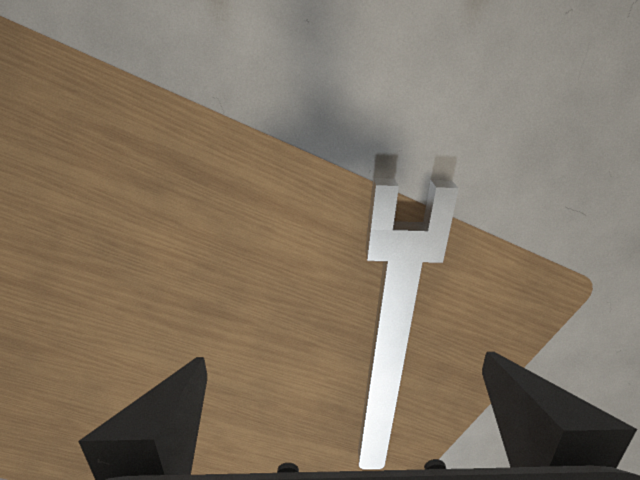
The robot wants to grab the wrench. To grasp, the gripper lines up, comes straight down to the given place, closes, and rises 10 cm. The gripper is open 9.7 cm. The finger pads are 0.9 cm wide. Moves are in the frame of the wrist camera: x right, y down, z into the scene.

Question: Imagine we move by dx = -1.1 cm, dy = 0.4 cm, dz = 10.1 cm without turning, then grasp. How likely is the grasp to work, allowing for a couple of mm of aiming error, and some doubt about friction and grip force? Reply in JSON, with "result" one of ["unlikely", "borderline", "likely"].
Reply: {"result": "unlikely"}

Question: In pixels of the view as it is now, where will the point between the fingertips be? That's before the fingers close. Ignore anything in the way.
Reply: (316, 318)

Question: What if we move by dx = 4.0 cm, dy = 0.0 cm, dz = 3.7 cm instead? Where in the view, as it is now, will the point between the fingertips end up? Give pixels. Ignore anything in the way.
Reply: (430, 338)

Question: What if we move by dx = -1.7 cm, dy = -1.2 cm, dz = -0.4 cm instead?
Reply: (297, 333)
